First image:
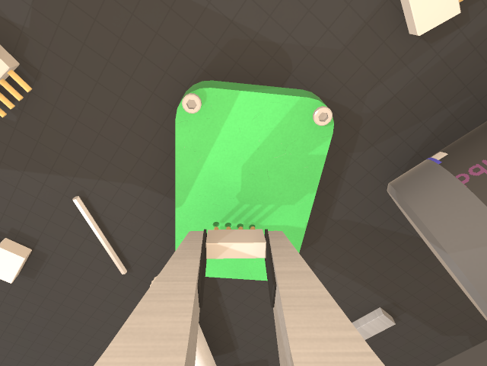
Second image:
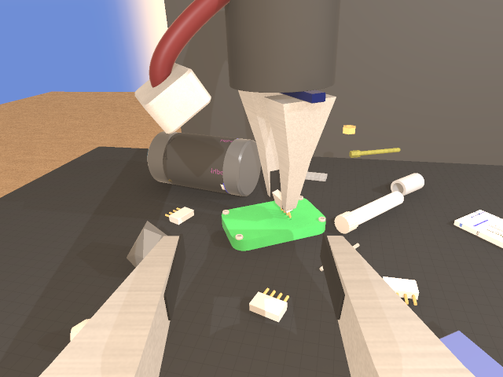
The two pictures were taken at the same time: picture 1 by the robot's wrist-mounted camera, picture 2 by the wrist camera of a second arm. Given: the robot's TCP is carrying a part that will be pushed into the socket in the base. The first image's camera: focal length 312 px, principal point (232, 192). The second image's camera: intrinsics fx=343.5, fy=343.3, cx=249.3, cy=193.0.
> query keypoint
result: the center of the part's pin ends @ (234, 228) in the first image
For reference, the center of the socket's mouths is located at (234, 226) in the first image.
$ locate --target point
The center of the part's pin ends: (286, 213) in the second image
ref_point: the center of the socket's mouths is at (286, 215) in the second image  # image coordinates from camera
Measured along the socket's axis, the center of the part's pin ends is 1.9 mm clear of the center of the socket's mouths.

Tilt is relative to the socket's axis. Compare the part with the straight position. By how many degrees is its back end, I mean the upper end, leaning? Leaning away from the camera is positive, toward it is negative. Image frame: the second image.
-7.4°

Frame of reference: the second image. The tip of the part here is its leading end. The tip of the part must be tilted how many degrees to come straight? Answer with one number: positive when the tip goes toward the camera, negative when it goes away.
+7.4°

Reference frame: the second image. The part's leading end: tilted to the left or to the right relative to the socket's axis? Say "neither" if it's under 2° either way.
Right

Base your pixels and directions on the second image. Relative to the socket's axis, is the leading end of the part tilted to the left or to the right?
Right

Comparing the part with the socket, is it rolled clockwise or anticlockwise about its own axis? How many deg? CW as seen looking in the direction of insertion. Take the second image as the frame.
5.5° anticlockwise

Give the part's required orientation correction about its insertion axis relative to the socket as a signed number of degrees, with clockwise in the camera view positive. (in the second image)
5.5°
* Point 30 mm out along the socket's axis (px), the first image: (235, 280)
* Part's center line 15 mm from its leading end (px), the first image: (235, 244)
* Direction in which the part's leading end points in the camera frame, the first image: [-0.02, -0.27, 0.96]
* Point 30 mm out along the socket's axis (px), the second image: (286, 185)
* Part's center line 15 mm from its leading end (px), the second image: (282, 200)
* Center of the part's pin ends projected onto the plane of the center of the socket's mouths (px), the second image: (286, 215)
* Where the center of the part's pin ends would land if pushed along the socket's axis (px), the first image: (234, 226)
